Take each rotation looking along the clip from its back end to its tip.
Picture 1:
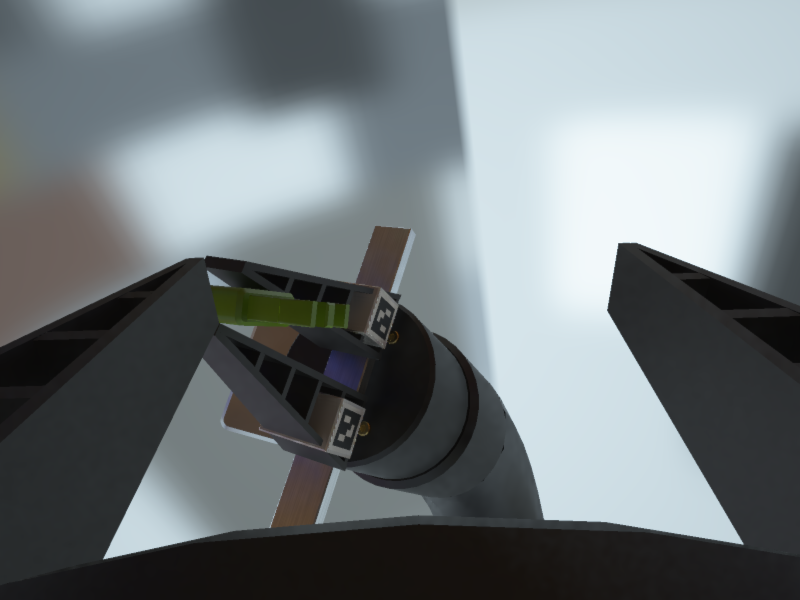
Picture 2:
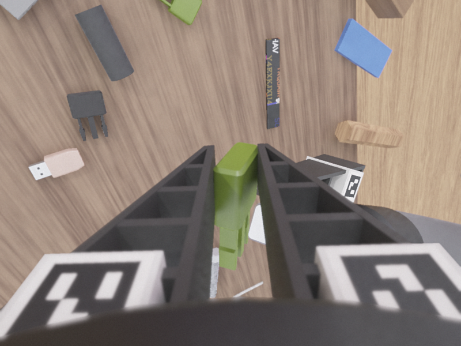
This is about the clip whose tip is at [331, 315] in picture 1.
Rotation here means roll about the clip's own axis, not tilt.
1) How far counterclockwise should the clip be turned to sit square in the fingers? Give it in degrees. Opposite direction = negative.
19
